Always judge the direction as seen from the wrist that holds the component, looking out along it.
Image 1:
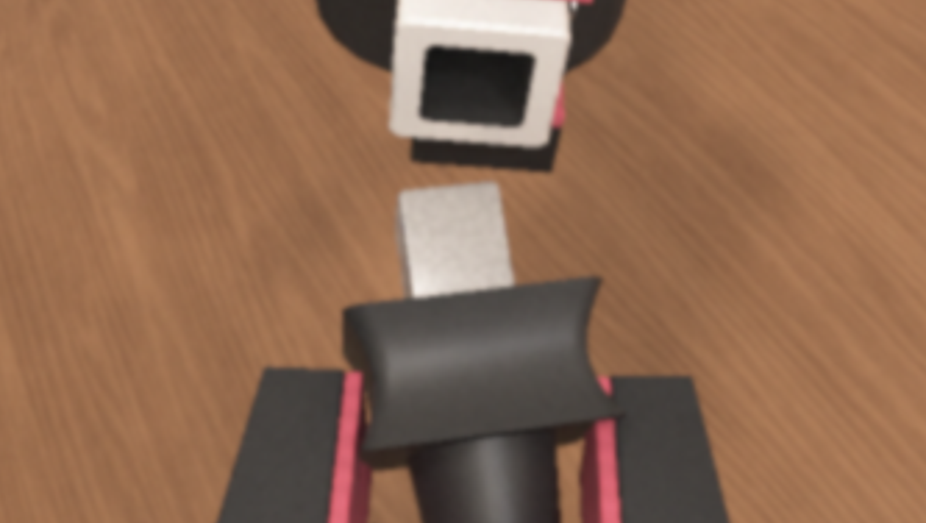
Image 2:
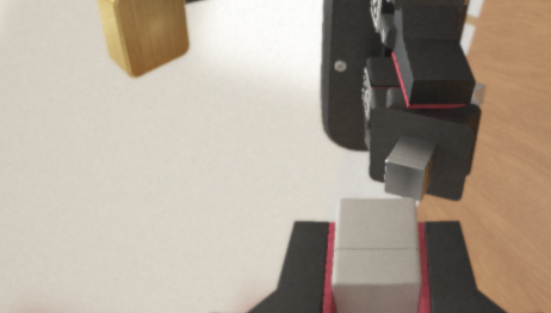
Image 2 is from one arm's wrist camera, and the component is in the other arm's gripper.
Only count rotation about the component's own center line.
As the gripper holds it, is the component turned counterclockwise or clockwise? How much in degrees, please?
Clockwise, 6°
